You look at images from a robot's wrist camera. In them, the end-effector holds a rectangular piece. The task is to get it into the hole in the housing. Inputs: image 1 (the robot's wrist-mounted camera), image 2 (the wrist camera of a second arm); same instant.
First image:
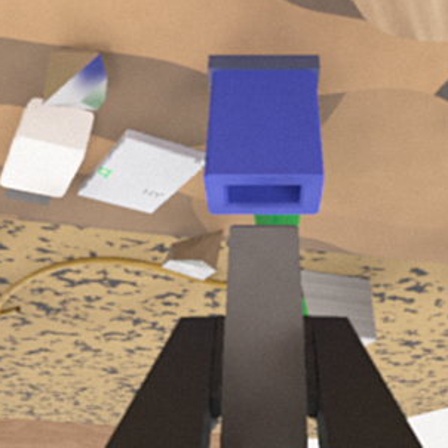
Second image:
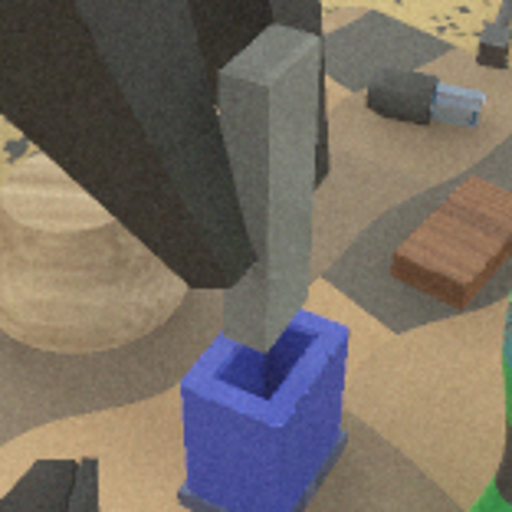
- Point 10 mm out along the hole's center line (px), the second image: [267, 317]
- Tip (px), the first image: [264, 230]
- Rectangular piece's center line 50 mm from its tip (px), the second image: [269, 96]
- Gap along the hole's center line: 9 mm
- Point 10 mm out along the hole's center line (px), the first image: [263, 234]
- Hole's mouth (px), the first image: [263, 196]
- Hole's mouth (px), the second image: [267, 354]
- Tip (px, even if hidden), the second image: [266, 321]

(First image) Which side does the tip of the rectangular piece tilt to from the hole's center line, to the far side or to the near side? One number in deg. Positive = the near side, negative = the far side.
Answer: 0
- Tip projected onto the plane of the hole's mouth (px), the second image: [266, 354]
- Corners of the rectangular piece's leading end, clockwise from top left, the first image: [233, 224], [294, 224], [293, 235], [234, 235]
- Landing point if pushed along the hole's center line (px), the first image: [264, 196]

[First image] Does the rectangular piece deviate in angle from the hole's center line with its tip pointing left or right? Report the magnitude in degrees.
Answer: 0°

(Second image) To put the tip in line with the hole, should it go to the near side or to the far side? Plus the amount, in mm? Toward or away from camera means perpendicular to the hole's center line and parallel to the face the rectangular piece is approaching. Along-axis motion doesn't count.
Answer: 0 mm

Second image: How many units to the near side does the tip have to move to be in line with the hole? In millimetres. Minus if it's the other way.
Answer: 0
